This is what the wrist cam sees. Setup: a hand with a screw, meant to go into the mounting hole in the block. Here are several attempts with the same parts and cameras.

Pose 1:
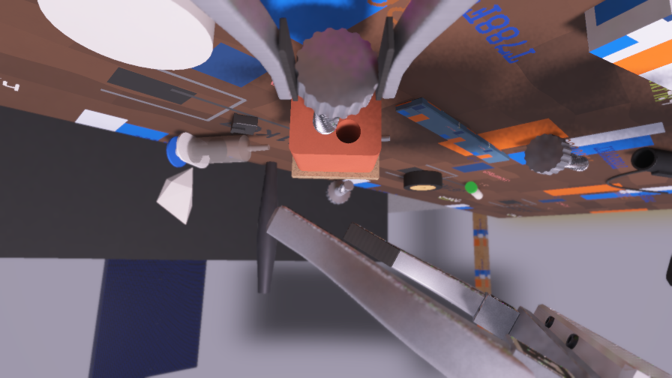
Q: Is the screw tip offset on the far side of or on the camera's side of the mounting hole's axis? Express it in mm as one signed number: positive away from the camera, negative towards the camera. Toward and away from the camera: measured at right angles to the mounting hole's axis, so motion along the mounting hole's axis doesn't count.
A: 1.2

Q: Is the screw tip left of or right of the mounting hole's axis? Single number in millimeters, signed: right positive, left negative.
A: -11.2

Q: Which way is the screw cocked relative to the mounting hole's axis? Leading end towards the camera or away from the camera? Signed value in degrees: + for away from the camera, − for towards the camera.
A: 0.1

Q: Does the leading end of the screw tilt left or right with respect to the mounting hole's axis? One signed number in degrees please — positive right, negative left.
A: -7.2

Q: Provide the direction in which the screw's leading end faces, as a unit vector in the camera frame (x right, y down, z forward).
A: [-0.12, 0.18, 0.98]

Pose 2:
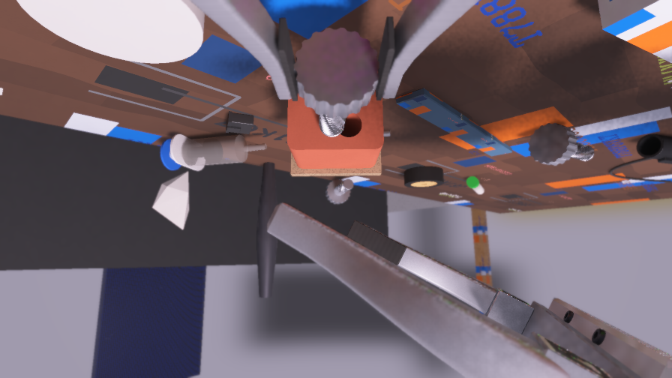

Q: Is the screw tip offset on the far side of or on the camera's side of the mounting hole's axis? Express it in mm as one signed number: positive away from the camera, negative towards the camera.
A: -0.7

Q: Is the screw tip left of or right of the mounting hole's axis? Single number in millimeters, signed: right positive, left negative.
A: -8.1

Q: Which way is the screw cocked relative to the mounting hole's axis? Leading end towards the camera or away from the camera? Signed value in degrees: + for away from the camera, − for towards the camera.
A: -1.6

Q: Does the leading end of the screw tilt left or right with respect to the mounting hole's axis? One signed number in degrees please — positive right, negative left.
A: -3.1

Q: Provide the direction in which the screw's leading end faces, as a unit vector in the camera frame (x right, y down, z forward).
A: [-0.05, 0.21, 0.98]

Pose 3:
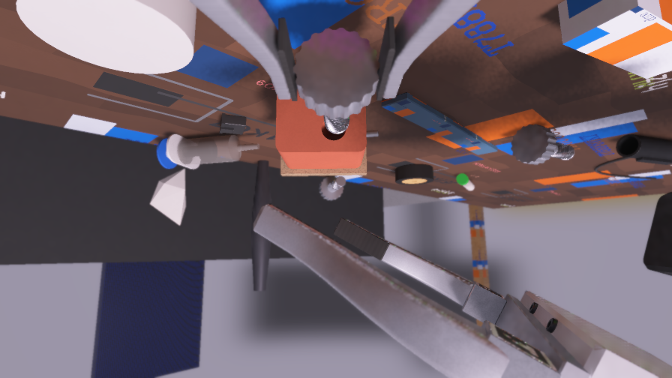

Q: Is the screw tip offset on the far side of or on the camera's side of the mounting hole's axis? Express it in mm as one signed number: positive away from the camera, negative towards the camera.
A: -0.7

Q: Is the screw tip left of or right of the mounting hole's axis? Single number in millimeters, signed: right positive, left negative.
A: 1.5

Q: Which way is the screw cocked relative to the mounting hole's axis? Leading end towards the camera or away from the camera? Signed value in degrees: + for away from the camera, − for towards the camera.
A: 0.0

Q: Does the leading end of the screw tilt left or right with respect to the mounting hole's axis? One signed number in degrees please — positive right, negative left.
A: 0.0

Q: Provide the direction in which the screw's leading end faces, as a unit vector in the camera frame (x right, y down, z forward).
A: [0.00, 0.17, 0.99]
